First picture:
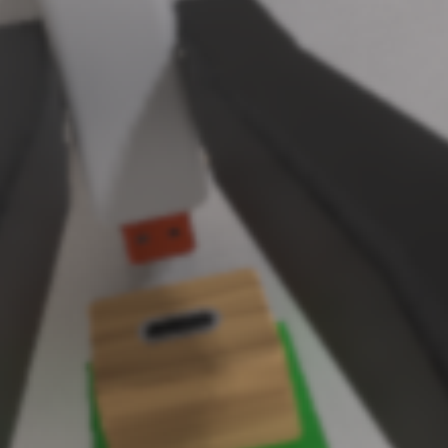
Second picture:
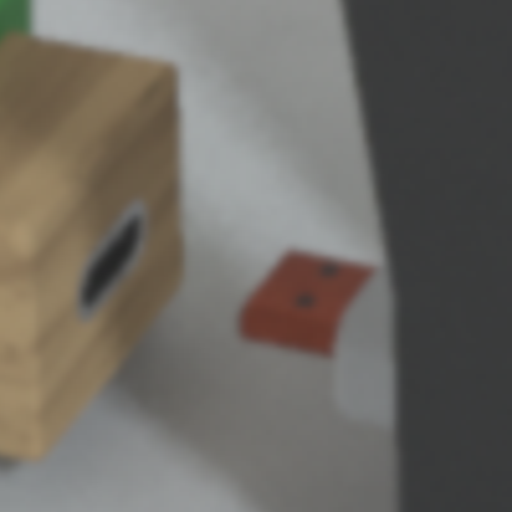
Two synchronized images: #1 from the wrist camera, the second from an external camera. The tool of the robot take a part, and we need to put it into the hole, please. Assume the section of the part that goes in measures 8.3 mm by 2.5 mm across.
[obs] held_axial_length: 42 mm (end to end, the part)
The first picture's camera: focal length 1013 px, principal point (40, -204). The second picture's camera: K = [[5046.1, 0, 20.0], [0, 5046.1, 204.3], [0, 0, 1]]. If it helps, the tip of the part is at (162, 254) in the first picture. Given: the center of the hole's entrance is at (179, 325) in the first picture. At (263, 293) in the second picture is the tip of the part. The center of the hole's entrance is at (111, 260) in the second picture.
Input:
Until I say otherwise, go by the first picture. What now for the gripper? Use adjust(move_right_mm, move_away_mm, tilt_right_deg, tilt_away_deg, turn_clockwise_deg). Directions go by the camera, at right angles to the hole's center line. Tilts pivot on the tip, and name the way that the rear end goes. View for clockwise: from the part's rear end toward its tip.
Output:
adjust(0.0, -0.1, 0, 0, 0)
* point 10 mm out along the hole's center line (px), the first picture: (161, 251)
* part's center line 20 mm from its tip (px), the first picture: (126, 99)
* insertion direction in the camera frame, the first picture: [0.23, 0.96, 0.18]
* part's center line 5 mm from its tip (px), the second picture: (344, 310)
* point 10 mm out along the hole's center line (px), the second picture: (271, 293)
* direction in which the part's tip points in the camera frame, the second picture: [-0.91, -0.19, 0.38]
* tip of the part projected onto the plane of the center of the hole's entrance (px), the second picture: (111, 261)
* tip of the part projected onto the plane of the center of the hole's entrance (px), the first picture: (179, 324)
